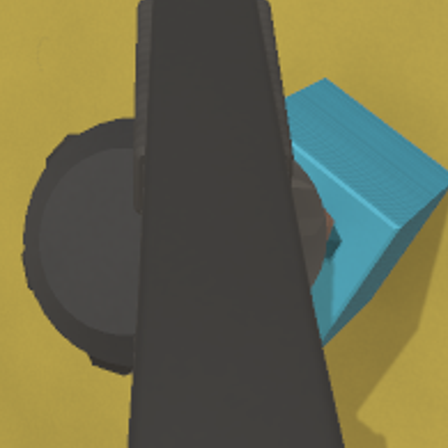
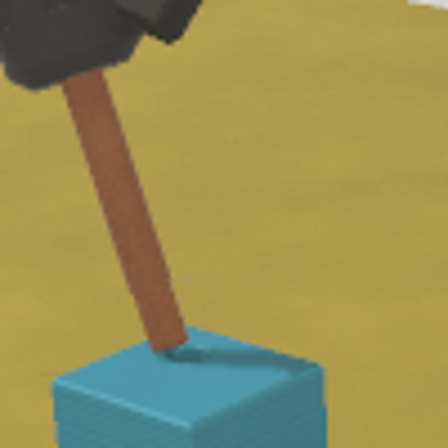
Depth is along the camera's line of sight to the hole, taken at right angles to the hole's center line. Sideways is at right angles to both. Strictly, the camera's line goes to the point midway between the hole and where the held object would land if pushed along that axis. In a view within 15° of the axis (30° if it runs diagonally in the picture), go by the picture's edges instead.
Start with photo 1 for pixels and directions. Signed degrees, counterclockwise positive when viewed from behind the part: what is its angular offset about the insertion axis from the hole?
+16.7

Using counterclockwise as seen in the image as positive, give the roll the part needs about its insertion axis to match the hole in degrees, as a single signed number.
-16.7

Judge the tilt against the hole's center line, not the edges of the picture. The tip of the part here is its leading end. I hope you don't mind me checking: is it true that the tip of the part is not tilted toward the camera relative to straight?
Yes

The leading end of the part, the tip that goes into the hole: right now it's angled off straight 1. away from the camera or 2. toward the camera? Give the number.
1

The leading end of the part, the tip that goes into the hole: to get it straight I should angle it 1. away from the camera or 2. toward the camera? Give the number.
2

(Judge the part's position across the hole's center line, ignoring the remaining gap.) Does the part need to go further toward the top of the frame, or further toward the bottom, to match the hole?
Further toward the bottom

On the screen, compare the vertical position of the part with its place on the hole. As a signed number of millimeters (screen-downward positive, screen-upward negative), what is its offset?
-2.2 mm

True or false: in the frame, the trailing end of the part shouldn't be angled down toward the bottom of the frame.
False
